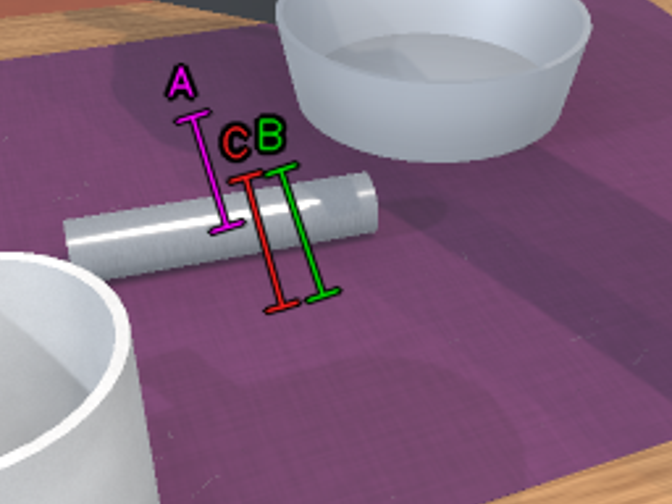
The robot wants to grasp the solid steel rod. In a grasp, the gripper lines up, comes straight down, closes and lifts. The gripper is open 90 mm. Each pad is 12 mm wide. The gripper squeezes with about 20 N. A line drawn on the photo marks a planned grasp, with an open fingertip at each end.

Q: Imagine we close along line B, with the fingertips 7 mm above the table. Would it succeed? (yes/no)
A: yes
